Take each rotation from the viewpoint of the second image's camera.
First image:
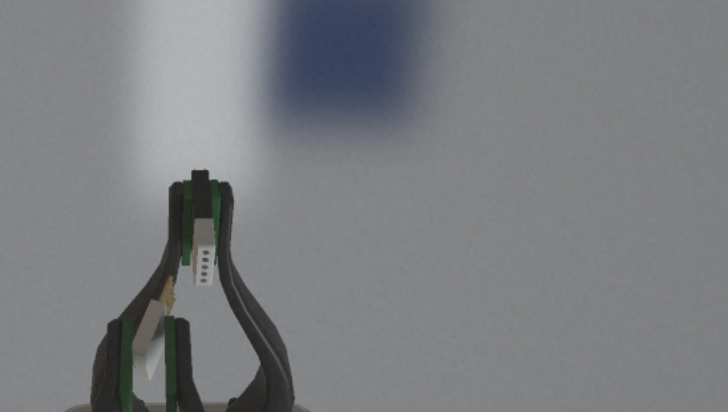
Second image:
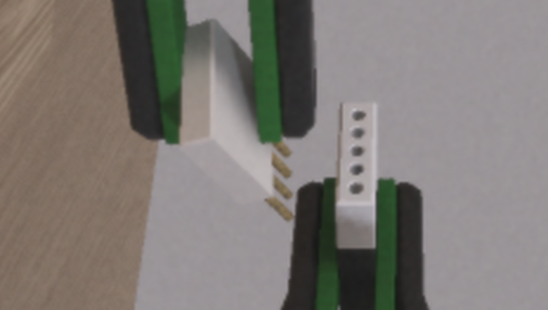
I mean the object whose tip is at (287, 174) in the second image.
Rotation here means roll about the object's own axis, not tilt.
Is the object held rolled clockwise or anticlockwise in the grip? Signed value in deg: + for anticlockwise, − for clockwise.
4
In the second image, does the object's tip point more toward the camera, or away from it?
Away
